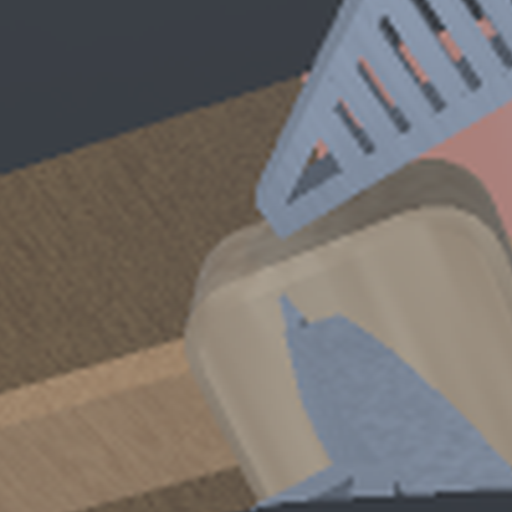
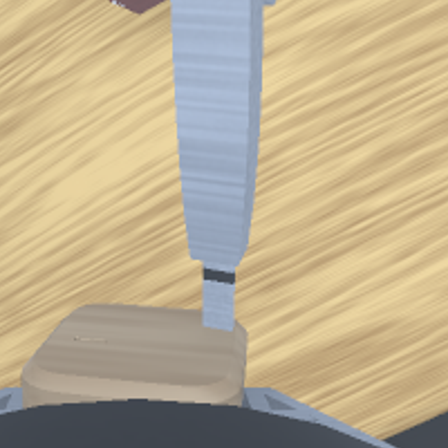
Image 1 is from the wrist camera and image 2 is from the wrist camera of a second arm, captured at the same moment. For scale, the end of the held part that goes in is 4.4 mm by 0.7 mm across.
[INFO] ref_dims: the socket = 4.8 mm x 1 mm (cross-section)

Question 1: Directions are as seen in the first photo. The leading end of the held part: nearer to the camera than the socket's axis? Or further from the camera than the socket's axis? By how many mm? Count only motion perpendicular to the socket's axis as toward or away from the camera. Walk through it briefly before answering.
The first photo: tip at (286, 317), socket at (428, 441)
The second photo: tip at (218, 327), socket at (90, 340)
Let g be the gap along the axis, d the offset away from the first photo's camera, and s the offset to the right in the first photo
s ≈ -13.3 mm
In the first photo it looks -12.3 mm out along the axis: 0.46 g + 0.89 d + 0.08 s = -12.3
In the second photo it looks 1.6 mm out along the axis: 0.93 g + 0.23 d - 0.29 s = 1.6
Solving: g = 0.8 mm, d = -13.0 mm
=> nearer, 13.0 mm
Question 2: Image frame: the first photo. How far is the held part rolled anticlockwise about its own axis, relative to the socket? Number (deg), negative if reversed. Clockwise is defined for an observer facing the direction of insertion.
-11
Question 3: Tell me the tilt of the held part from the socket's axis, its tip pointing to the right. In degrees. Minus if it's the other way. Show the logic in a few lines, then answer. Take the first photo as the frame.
Tip at (286, 317)
30 mm back along its center line: (377, 428)
If it were straight, that would be at (269, 472)
The difference has a component of 107.7 px to the right
At about 13.35 px/mm, that's 107.7 / 13.35 = 8.1 mm
Its back end leans asin(8.1 / 30) = 16° that way, so its tip points to the left
=> -16
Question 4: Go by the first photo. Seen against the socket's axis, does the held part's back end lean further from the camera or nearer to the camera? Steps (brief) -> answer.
Tip at (286, 317)
30 mm back along its center line: (377, 428)
If it were straight, that would be at (269, 472)
The difference has a component of 37.3 px nearer to the camera
At about 11.85 px/mm, that's 37.3 / 11.85 = 3.1 mm
Its back end leans asin(3.1 / 30) = 6° that way, so its tip points further from the camera
=> nearer
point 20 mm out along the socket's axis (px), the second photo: (89, 199)
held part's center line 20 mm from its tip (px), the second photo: (219, 204)
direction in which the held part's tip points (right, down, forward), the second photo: [0.06, 0.83, 0.56]
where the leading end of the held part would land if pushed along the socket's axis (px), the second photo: (217, 332)
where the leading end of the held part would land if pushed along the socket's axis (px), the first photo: (287, 314)
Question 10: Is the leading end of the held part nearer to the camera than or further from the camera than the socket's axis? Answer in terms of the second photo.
further
